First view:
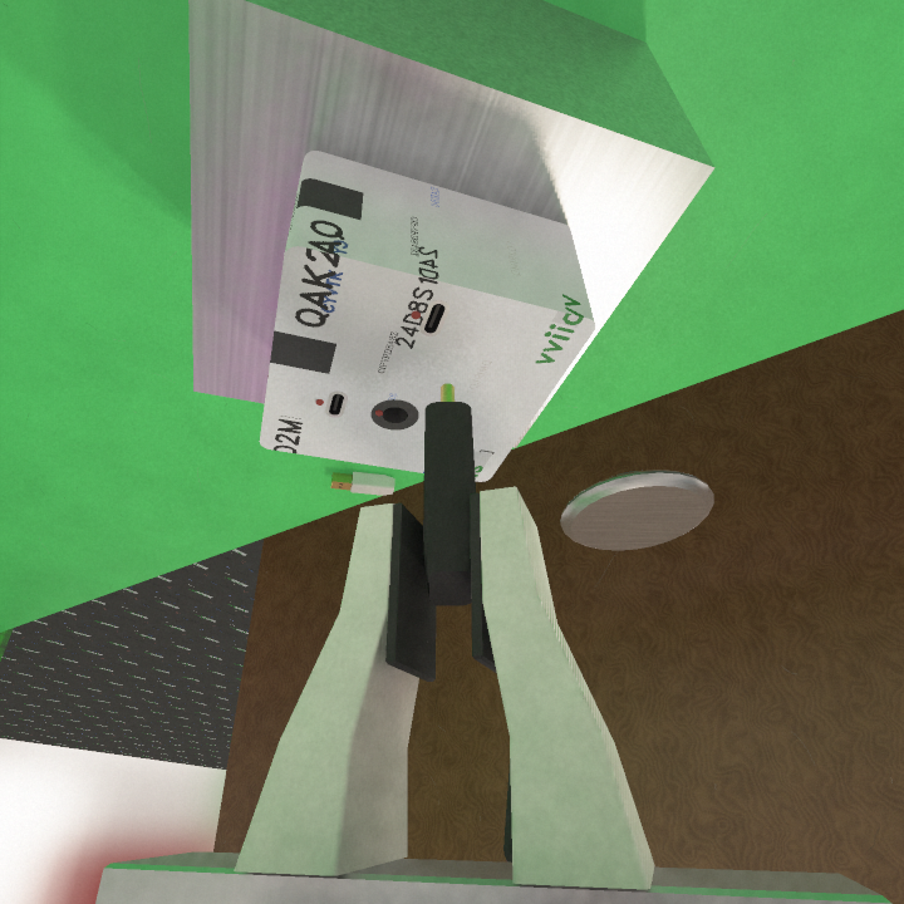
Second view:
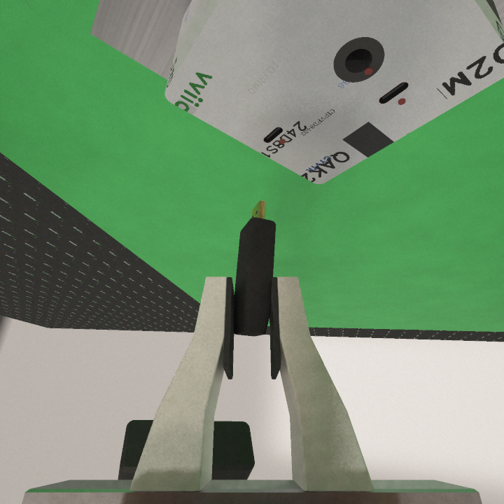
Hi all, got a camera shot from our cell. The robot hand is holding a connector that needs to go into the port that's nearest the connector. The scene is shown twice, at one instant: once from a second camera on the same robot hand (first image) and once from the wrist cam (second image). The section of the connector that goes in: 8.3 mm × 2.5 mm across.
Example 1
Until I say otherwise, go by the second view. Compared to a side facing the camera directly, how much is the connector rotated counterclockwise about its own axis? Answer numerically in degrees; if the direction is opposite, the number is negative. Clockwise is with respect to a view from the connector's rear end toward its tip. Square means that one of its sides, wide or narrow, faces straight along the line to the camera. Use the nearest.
-17

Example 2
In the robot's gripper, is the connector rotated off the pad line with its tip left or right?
right

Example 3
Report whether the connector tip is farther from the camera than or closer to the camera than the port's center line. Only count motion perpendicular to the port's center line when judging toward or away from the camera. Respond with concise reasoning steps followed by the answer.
The second view: tip at [259, 206], port at [273, 135]
The first view: tip at [447, 398], port at [434, 318]
Let g be the gap along the axis, d the offset away from the second view's camera, and s the offset to the right in the second view
s ≈ -3.0 mm
In the second view it looks 21.0 mm out along the axis: 0.73 g + 0.69 d + 0.01 s = 21.0
In the first view it looks 14.6 mm out along the axis: 0.67 g - 0.71 d + 0.22 s = 14.6
Solving: g = 26.0 mm, d = 3.0 mm
So: farther

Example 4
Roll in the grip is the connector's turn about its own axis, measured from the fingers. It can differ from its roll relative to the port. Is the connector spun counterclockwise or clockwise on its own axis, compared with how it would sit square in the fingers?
clockwise

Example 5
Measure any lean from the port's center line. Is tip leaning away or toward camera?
toward

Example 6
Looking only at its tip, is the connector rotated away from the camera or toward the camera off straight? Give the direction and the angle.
Toward the camera, 5°

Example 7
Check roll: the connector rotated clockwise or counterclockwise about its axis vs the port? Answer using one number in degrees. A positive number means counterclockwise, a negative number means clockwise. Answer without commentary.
18

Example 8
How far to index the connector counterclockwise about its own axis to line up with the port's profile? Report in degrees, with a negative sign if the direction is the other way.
-18
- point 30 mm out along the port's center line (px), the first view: [437, 428]
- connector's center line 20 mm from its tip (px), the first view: [449, 484]
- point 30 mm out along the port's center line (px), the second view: [268, 212]
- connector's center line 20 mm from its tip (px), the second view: [254, 267]
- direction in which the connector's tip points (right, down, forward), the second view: [0.08, -0.94, 0.33]
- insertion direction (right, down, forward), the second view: [0.07, -0.91, 0.40]
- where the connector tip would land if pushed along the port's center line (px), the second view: [263, 140]
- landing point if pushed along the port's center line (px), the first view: [443, 305]

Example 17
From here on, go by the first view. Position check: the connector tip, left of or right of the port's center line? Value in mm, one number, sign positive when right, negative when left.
2.0

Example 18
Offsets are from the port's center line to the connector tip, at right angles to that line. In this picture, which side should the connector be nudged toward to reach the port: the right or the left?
It should be nudged toward the left.
